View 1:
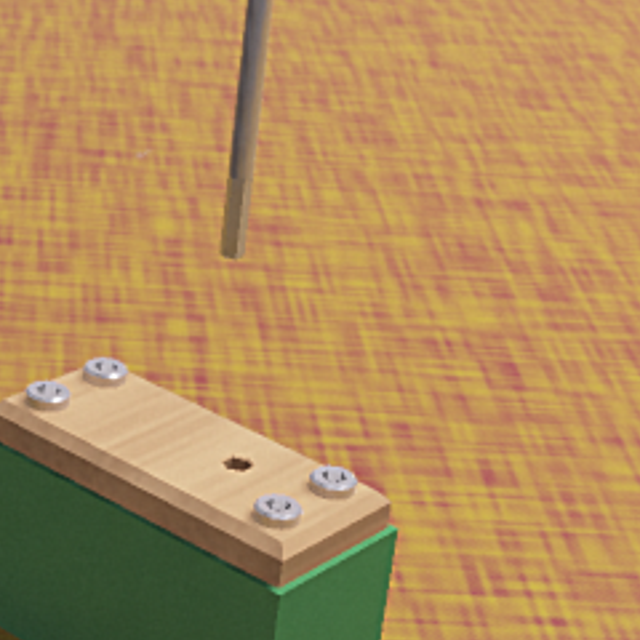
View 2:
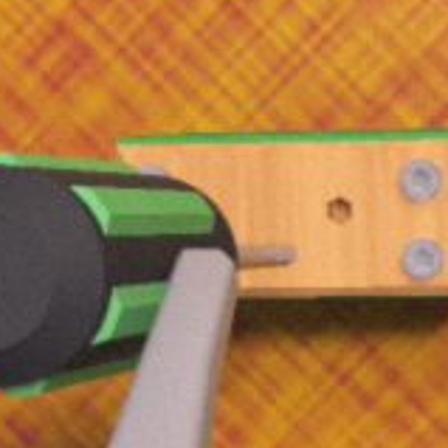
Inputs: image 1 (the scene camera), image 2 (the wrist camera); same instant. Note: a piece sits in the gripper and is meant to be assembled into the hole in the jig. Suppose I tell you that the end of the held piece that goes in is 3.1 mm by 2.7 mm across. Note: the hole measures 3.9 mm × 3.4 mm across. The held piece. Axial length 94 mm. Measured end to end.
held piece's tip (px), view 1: [231, 256]
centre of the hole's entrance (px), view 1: [237, 463]
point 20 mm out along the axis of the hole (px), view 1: [254, 320]
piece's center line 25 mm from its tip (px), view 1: [254, 52]
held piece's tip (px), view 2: [286, 253]
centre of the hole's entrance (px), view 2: [339, 211]
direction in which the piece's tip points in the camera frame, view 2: [0.15, -0.05, 0.99]
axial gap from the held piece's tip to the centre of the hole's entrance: 28.8 mm
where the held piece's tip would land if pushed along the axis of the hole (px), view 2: [325, 235]
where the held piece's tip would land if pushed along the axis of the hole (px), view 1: [207, 465]
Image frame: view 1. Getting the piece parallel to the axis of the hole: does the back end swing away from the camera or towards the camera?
towards
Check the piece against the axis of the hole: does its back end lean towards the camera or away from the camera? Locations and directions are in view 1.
away
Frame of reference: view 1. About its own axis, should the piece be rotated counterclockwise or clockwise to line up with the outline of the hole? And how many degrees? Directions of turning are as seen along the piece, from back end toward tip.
Can't tell exactly from this view: somewhere between 21° clockwise and 9° counterclockwise. A closer look or another angle would help.
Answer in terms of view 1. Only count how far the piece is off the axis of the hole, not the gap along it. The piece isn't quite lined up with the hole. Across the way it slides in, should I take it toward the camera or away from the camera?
away
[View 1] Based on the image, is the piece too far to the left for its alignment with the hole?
Yes
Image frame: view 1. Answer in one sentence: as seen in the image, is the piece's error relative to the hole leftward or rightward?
Its error is leftward.
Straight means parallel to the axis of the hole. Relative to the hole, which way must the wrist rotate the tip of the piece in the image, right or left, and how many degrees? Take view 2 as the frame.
Left, 3 degrees
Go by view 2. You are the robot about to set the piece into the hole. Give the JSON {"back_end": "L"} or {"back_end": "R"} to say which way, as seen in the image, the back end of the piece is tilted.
{"back_end": "L"}
